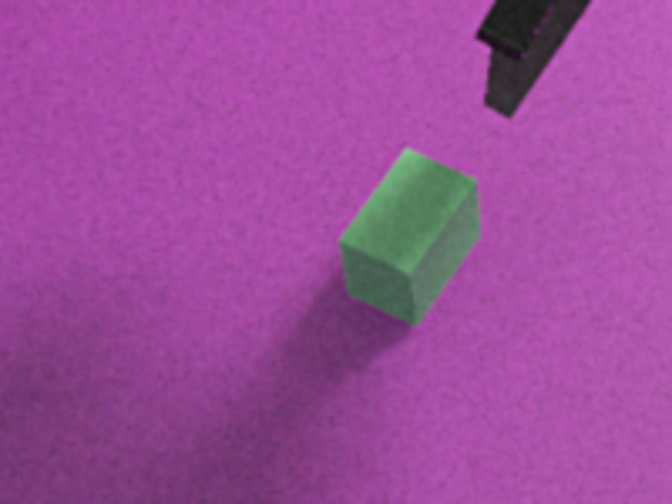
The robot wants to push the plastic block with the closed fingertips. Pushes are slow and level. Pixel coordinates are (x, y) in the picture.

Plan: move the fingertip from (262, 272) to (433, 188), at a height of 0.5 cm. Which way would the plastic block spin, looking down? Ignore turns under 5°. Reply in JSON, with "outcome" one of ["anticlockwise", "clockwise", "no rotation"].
{"outcome": "clockwise"}
